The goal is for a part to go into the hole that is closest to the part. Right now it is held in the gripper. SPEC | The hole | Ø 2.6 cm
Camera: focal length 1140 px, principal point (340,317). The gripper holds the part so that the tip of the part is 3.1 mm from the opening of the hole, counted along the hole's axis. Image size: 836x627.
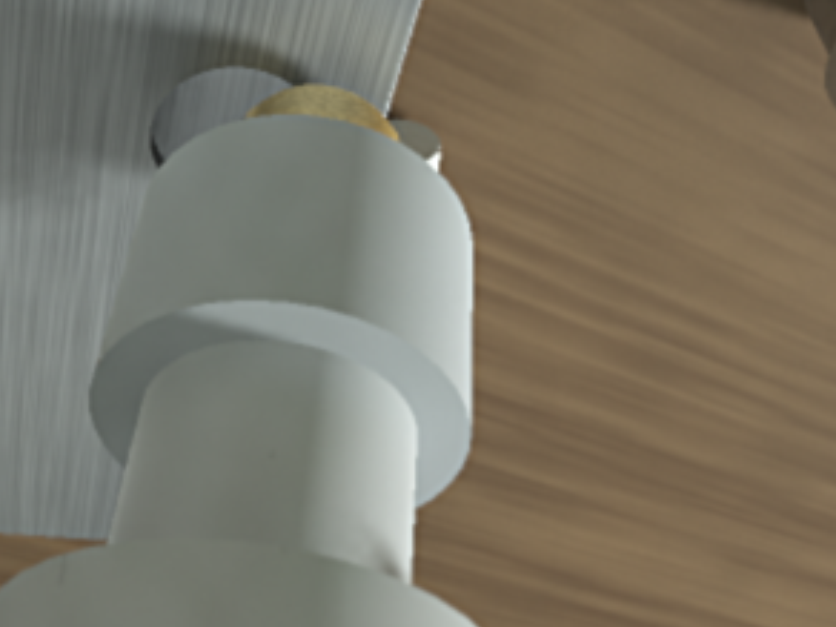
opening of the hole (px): (235,142)
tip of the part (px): (319,146)
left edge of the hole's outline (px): (150,148)
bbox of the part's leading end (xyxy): [244, 84, 394, 202]
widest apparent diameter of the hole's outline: 170 px
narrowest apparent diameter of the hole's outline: 142 px
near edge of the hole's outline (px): (227,67)
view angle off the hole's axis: 34°
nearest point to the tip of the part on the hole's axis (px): (236,154)
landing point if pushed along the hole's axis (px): (317,134)

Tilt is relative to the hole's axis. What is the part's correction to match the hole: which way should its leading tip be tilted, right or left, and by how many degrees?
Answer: Left, 10 degrees

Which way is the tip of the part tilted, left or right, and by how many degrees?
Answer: Right, 10 degrees

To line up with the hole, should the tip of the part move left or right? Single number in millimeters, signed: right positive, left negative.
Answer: -12.6

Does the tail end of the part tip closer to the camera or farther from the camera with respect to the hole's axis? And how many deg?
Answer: farther, 5°

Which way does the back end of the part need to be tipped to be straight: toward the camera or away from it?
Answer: The back end needs to be tipped toward the camera.
